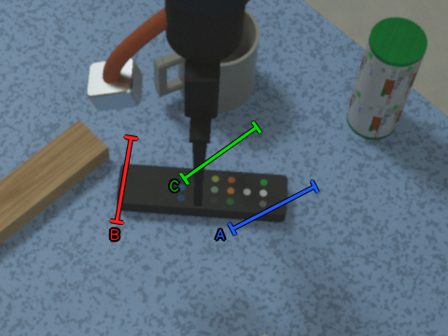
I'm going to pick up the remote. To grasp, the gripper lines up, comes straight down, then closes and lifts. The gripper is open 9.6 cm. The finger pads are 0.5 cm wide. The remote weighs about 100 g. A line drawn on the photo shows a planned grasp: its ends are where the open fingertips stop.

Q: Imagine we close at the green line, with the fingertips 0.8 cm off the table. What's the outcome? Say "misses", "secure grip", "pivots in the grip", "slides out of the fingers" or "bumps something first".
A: bumps something first
